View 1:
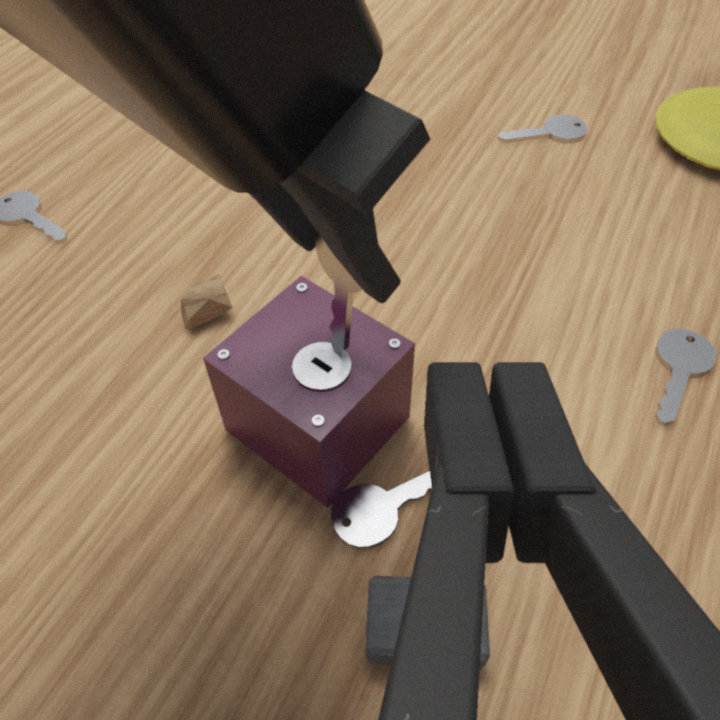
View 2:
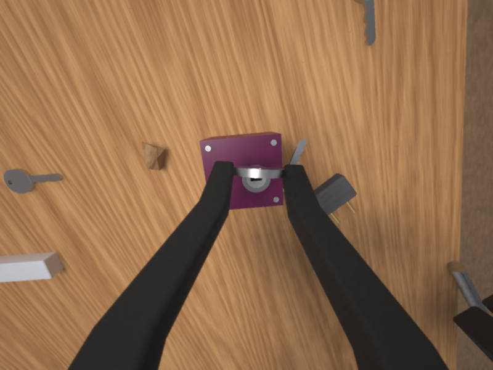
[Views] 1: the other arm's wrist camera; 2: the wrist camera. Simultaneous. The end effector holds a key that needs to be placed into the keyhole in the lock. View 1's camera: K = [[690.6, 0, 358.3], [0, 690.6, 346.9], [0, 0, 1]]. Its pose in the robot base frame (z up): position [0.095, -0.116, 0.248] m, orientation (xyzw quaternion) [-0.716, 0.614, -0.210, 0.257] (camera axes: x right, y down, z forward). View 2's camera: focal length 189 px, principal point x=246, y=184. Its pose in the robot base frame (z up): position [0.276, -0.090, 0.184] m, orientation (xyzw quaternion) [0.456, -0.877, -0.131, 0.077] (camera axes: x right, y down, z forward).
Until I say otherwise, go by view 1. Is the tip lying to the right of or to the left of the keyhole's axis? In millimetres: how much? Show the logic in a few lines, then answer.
Tip at x=337, y=349, keyhole at x=321, y=365
Gap along the axis ≈ 0.4 mm
Pushed straight in, it lands at x=338, y=349
Its miss has a component of 17.4 px to the right
Scale that way ≈ 2.78 px/mm
Offset = 17.4 / 2.78 = 6.3 mm
So: right, 6.3 mm

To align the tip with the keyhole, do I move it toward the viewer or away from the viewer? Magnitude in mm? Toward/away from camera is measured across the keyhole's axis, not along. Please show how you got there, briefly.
View 1: tip at x=337, y=349, keyhole at x=321, y=365
View 2: tip at x=255, y=166, keyhole at x=256, y=178
Let g be the gap along the axis, d the offset away from view 1's camera, and s the offset to the right in view 1
s ≈ 6.3 mm
In view 1 it looks 5.2 mm out along the axis: 0.61 g + 0.79 d - 0.02 s = 5.2
In view 2 it looks -8.3 mm out along the axis: 0.28 g - 0.79 d - 0.55 s = -8.3
Solving: g = 0.6 mm, d = 6.3 mm
So: toward, 6.3 mm

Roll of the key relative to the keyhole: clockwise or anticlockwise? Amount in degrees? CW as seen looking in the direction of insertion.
clockwise, 8 degrees

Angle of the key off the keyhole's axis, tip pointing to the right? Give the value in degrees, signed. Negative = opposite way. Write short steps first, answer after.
Tip at x=337, y=349
30 mm back along its center line: x=342, y=284
If it were straight, that would be at x=334, y=292
The difference has a component of 9.0 px to the right
At about 3.02 px/mm, that's 9.0 / 3.02 = 3.0 mm
Its tail end leans asin(3.0 / 30) = 6° that way, so its tip points to the left
So: -6

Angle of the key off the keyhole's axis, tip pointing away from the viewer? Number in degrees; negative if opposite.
-7

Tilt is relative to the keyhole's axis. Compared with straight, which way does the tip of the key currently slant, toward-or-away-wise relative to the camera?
Toward the camera

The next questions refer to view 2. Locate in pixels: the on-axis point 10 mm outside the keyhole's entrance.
x=257, y=182

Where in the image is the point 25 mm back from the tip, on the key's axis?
x=257, y=169

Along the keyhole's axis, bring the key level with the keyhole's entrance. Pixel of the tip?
x=255, y=166

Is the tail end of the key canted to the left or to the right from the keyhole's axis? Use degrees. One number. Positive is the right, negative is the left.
-2

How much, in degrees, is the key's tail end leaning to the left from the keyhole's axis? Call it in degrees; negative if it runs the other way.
2
